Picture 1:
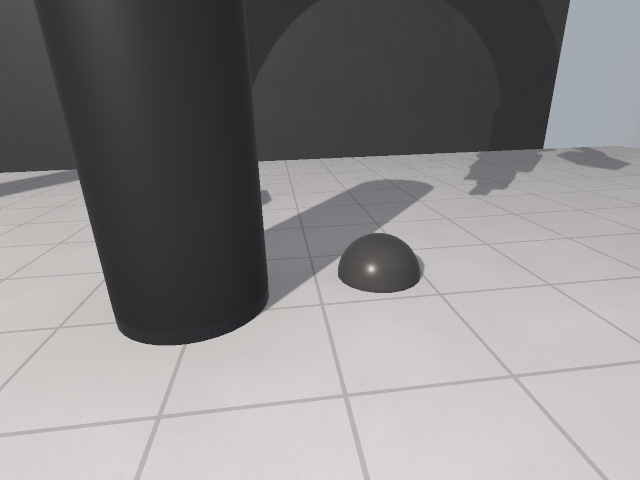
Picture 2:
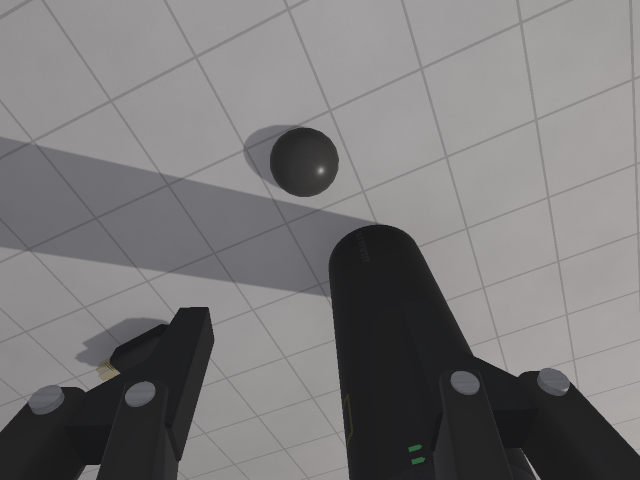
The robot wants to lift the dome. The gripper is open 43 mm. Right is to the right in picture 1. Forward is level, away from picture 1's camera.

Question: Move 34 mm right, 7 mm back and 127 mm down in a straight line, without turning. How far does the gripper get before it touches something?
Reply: About 121 mm
